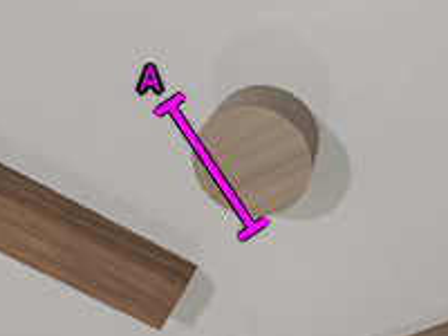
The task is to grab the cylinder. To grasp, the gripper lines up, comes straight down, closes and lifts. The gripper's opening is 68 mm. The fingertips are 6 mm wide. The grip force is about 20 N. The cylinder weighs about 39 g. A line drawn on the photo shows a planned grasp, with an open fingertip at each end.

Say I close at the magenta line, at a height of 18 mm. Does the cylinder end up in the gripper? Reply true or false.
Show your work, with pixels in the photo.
Open fingertips: (169, 104) and (252, 228)
Way in: clear.
The fingers overlap it by 13 mm from their tips.
They only catch its edge, so the first finger pushes it aside.
Answer: false
